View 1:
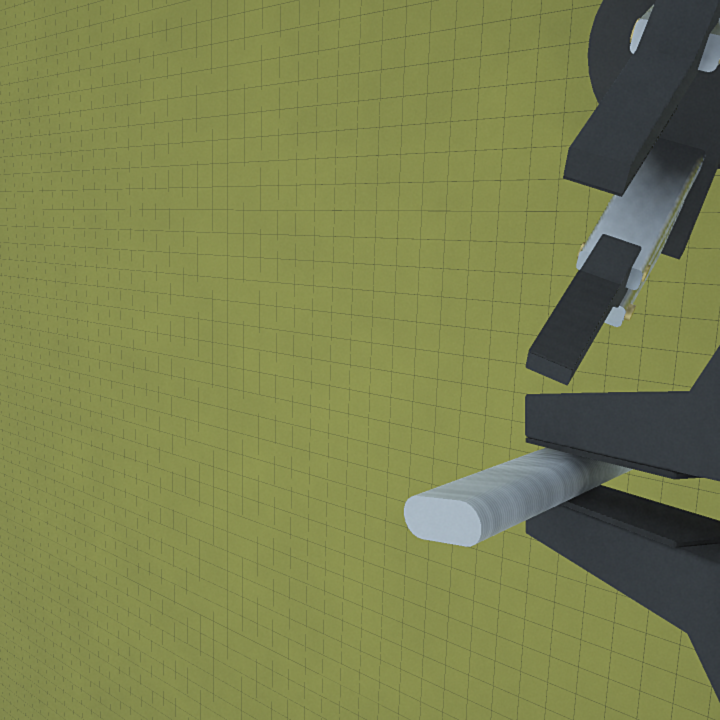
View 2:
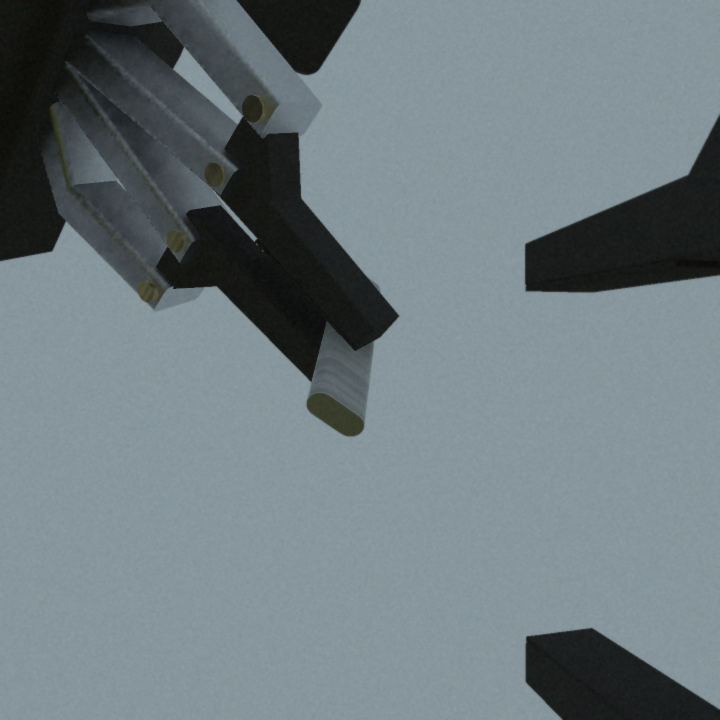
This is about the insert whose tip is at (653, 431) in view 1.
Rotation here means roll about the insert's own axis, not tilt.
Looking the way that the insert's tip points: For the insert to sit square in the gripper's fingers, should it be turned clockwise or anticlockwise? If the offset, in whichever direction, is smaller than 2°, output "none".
Clockwise
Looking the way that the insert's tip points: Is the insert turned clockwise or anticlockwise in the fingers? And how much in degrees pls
Anticlockwise, 3.8°
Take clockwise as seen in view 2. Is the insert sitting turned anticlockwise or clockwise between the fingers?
Clockwise
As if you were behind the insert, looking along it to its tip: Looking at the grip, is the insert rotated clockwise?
No
